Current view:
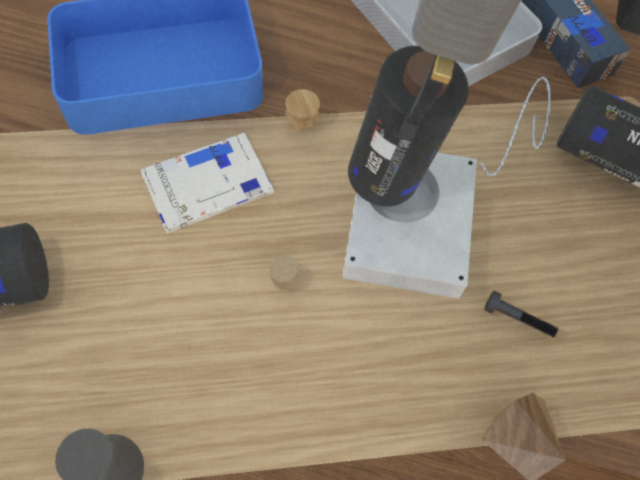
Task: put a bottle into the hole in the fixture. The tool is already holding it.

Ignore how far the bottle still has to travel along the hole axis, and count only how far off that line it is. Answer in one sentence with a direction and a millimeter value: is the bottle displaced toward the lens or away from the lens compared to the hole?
It is displaced 6.8 mm away from the lens.
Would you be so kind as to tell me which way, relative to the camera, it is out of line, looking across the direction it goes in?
Away from the camera
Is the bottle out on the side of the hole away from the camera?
Yes
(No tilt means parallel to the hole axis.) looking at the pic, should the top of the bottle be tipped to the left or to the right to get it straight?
left
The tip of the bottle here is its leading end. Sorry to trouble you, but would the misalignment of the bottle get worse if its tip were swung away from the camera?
Yes
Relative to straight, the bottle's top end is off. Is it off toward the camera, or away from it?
toward
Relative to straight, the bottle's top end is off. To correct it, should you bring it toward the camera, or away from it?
away
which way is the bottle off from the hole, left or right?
left
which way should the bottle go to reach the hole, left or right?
right
